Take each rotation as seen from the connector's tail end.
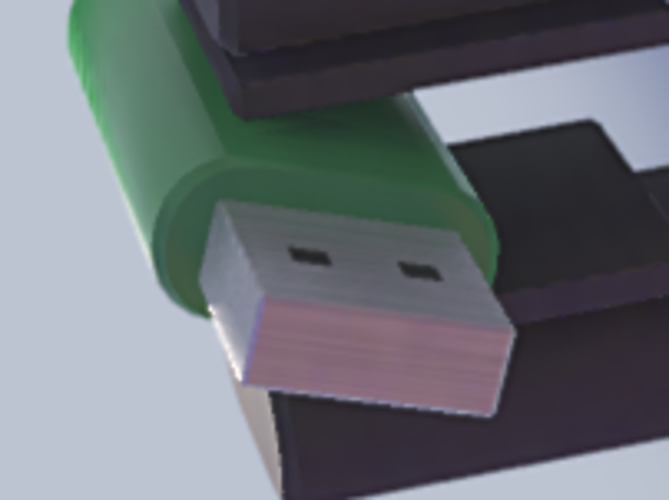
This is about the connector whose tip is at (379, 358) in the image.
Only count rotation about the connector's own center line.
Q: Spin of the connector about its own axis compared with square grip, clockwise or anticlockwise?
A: anticlockwise

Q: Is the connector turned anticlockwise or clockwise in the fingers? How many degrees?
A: 19° anticlockwise
